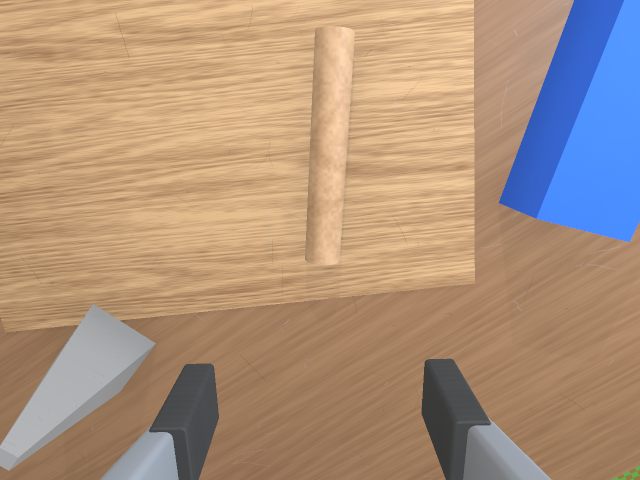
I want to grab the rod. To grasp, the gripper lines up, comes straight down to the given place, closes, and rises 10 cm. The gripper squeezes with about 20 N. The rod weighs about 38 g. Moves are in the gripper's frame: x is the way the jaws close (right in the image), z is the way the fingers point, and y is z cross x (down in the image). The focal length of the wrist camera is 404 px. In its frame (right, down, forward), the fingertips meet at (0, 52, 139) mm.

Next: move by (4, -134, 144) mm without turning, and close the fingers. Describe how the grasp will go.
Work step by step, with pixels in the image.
Open fingertips: (261, 47) and (379, 45)
Their height above the table: 12 mm
Way in: clear.
The fingers overlap it by 11 mm from their tips.
Width at the pads: 23 mm
Once gripped, the pads press on it about 5° from head-on.
Weight: about 38 g
Center of mass: (328, 153), 64 mm horizontally from the middle of where it's gripped
The pads can hold that.
Answer: It's held firmly, and lifts cleanly.

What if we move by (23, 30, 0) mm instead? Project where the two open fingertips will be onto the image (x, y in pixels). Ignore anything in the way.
(287, 461) and (481, 457)

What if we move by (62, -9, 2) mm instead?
(397, 361) and (603, 357)

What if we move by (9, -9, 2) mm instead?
(242, 364) and (448, 359)

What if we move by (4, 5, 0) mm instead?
(230, 404) and (433, 400)
